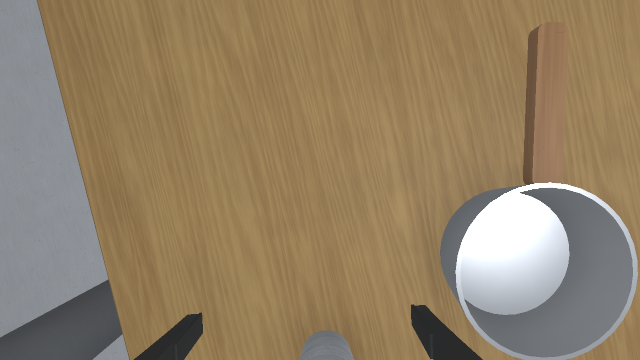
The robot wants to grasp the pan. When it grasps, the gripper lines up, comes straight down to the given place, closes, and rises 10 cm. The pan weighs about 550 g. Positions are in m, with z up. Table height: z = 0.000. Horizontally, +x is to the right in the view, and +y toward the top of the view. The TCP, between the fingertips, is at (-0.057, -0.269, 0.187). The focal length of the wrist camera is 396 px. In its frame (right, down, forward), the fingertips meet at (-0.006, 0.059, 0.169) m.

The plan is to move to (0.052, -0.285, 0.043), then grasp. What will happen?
It's held firmly, and lifts cleanly.
